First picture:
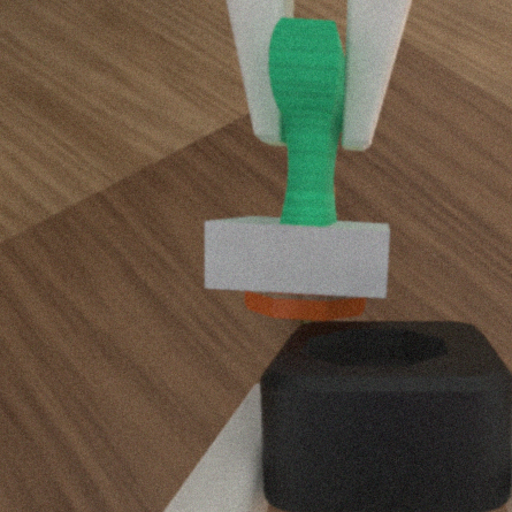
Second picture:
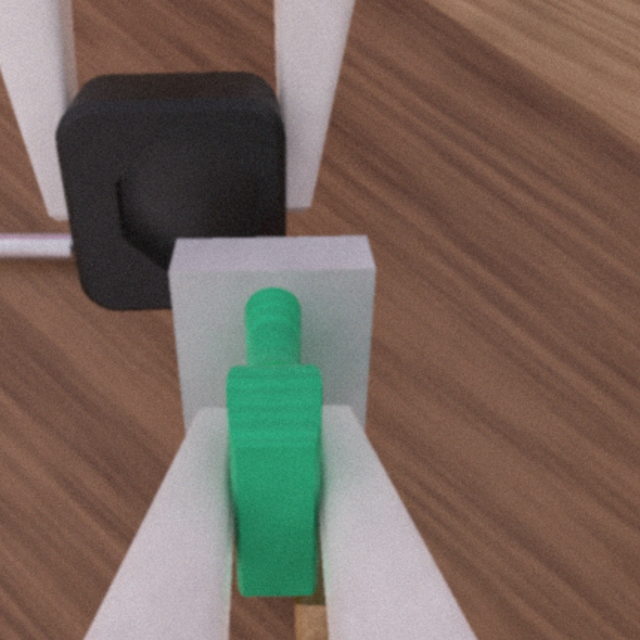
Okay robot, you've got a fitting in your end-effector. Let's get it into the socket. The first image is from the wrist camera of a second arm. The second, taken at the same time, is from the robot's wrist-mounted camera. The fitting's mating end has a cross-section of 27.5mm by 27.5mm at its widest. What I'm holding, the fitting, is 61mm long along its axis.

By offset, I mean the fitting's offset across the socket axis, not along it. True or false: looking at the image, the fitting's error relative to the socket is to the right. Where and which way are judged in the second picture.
True
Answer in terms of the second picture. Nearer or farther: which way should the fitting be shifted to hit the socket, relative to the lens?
Nearer
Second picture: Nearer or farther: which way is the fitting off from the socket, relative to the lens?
Farther
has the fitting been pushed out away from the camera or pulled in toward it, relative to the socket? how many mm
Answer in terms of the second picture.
pushed out away from the camera, 21.8 mm
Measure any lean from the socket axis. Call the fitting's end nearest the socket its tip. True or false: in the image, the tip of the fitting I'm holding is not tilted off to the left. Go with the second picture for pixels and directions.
True
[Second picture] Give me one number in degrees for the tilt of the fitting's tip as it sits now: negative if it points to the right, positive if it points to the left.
-3.2°
